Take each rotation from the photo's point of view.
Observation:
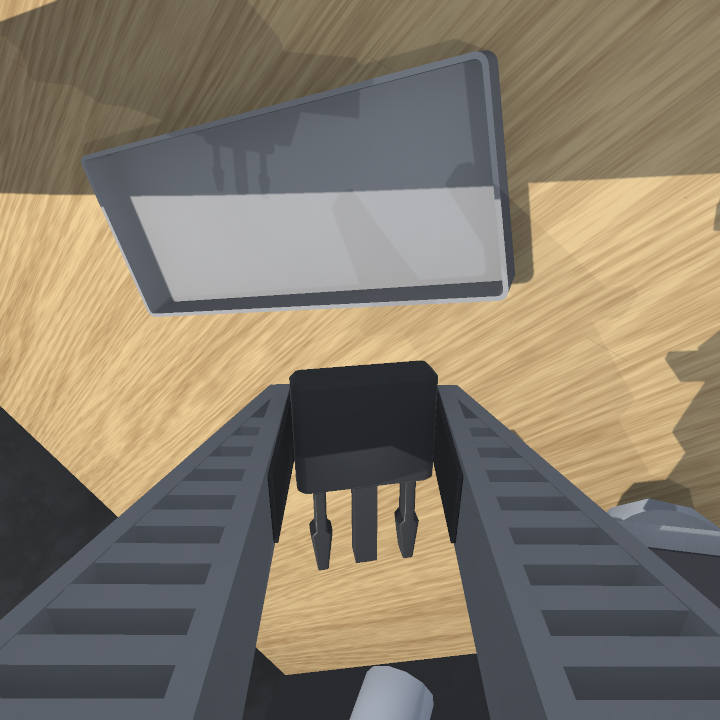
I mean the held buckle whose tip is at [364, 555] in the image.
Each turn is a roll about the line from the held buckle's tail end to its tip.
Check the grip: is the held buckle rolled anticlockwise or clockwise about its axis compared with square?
Anticlockwise

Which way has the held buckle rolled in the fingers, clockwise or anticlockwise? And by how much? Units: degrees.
Anticlockwise, 10°
